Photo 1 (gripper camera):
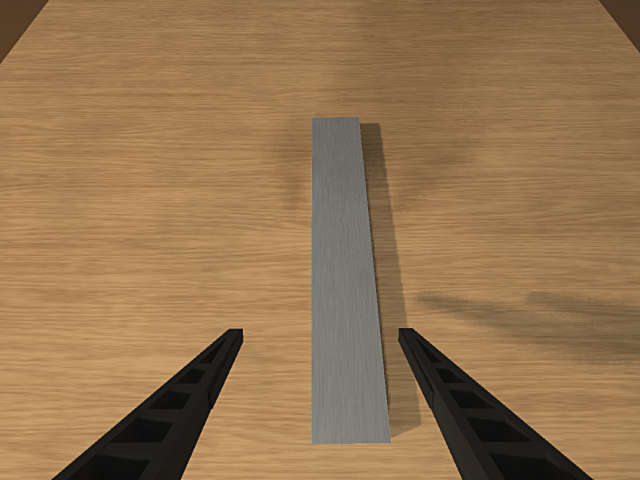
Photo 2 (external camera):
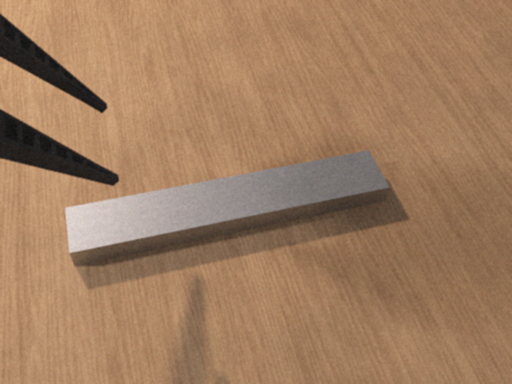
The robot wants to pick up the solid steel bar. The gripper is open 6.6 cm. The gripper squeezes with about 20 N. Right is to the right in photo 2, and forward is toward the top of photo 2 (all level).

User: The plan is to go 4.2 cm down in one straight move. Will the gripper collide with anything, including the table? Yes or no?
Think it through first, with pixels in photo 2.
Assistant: Path of the gripper's tip: (109, 142) to (118, 181)
Height above the table: 8.4 cm to 4.2 cm
Nothing is in the way.
Answer: No
